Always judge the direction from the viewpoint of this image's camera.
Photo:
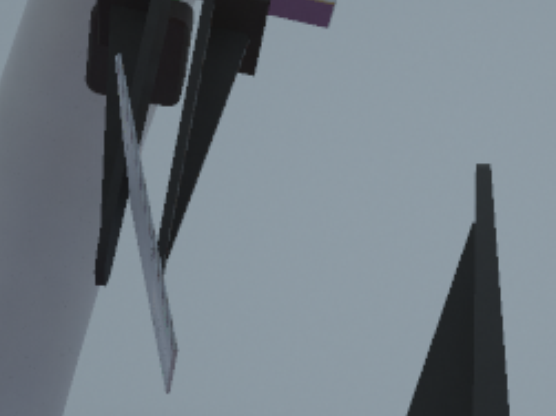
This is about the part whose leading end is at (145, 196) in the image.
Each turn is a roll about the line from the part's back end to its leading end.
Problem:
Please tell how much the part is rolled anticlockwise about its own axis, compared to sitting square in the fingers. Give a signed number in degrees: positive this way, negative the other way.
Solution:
19
